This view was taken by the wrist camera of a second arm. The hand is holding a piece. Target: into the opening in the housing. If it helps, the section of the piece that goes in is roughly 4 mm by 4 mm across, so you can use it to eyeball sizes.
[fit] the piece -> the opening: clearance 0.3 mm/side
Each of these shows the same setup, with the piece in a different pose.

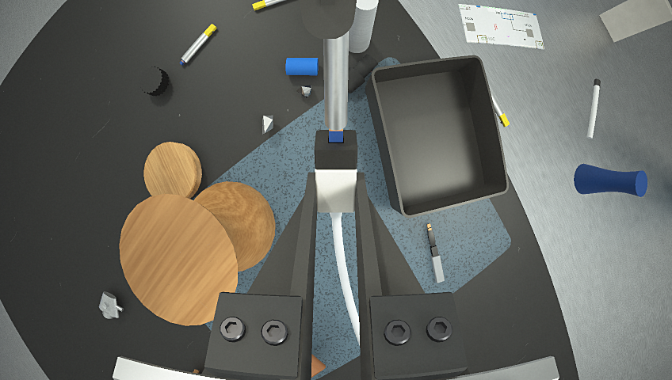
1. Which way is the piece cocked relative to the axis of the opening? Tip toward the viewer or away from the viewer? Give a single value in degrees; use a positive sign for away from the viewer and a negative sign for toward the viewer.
0

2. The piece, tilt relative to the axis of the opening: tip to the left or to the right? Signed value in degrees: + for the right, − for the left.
0

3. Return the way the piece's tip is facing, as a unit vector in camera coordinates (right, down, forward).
[0.00, 0.79, 0.62]

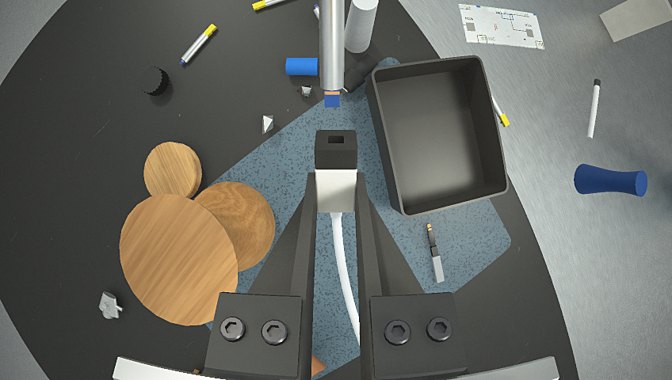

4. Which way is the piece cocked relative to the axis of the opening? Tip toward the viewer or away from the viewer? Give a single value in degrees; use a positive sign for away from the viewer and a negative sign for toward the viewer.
-6

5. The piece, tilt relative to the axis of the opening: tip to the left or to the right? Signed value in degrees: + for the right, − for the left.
0

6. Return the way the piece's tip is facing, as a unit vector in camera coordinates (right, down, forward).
[0.00, 0.84, 0.54]

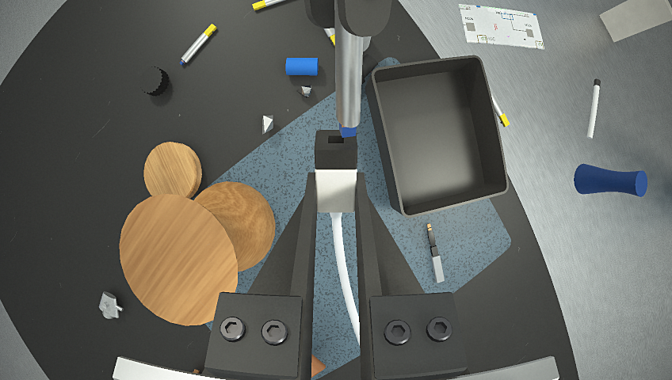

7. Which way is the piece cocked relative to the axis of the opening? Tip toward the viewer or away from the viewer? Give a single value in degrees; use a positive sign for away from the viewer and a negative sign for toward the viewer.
8

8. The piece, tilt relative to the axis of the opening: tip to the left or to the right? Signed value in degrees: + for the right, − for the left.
0

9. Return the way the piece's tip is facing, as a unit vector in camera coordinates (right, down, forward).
[0.01, 0.69, 0.73]

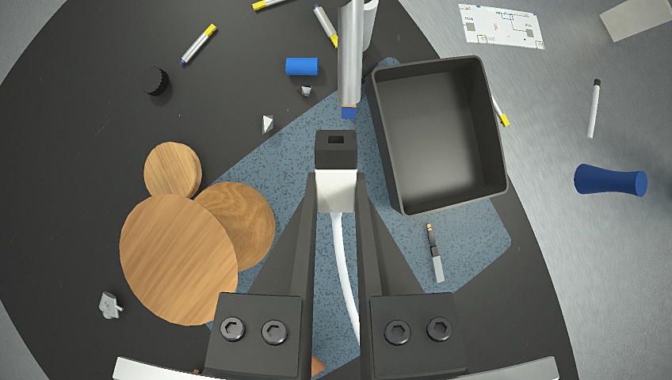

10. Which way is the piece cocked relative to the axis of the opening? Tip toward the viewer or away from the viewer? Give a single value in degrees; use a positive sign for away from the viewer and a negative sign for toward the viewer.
0

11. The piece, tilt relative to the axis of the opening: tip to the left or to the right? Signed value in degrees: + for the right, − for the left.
0

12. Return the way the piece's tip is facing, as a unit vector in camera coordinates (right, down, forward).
[0.00, 0.79, 0.62]

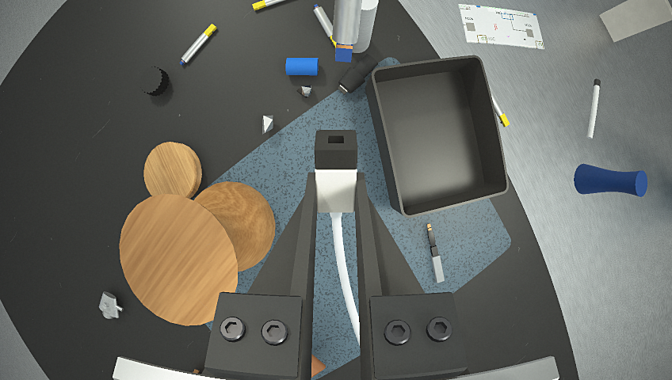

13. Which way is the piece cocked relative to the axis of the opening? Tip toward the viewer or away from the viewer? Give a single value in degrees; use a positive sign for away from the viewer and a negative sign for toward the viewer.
4

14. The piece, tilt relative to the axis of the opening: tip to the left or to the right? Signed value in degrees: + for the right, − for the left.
-4

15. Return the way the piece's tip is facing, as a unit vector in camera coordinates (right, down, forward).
[-0.08, 0.73, 0.67]

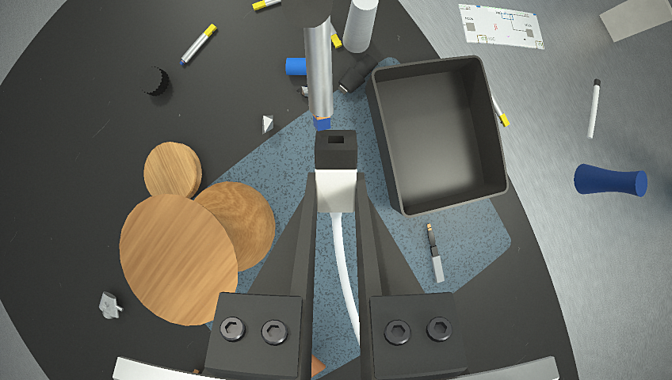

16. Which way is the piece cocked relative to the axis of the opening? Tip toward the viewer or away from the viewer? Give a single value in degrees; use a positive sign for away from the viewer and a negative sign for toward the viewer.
0

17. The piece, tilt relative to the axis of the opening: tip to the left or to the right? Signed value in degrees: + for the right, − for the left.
2

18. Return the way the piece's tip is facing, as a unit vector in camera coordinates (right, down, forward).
[0.03, 0.79, 0.61]

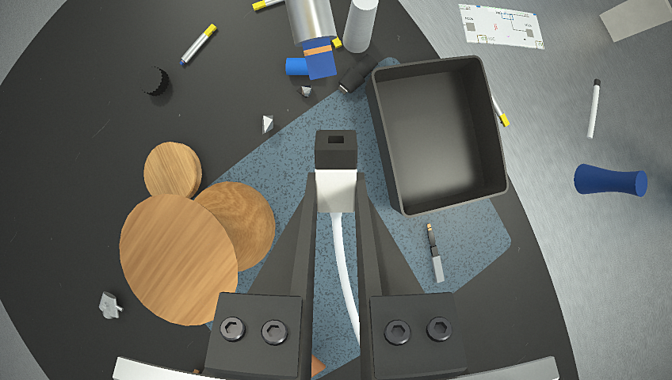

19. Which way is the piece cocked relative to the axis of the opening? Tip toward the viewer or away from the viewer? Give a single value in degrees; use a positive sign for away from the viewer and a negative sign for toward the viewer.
-16

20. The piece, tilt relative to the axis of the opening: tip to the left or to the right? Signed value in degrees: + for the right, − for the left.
11

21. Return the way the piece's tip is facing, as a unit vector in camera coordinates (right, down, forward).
[0.20, 0.91, 0.37]

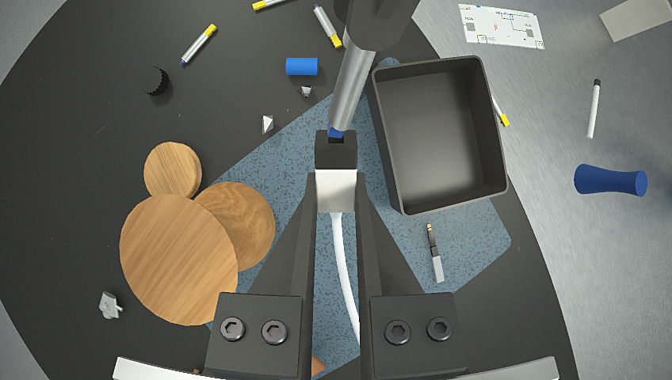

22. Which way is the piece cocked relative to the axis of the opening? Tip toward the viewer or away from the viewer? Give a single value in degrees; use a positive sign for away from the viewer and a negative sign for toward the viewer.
13

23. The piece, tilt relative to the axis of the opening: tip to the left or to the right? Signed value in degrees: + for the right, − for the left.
-14

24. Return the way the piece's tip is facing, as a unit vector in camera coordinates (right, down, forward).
[-0.24, 0.61, 0.76]
